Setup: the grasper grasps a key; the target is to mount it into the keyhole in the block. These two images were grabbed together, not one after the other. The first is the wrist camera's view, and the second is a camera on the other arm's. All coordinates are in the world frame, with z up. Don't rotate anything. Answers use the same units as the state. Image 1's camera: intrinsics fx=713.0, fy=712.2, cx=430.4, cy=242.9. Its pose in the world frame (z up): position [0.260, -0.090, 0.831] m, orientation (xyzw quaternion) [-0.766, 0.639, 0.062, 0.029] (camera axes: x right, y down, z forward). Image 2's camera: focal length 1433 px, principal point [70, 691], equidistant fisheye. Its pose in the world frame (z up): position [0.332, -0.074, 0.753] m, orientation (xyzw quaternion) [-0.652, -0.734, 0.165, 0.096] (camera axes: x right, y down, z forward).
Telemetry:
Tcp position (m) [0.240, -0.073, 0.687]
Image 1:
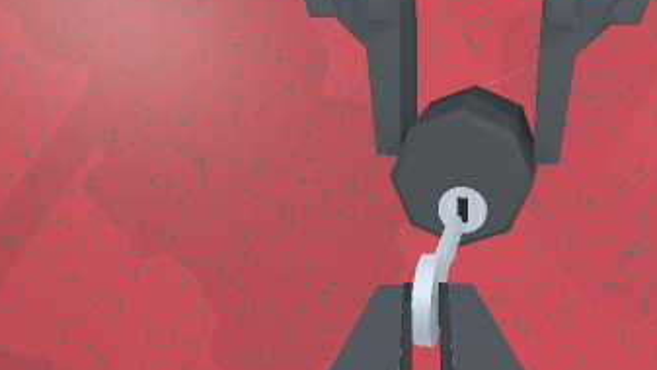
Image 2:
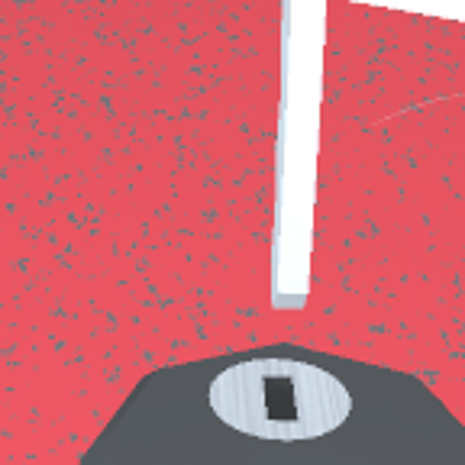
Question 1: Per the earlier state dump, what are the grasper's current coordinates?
[0.240, -0.073, 0.687]
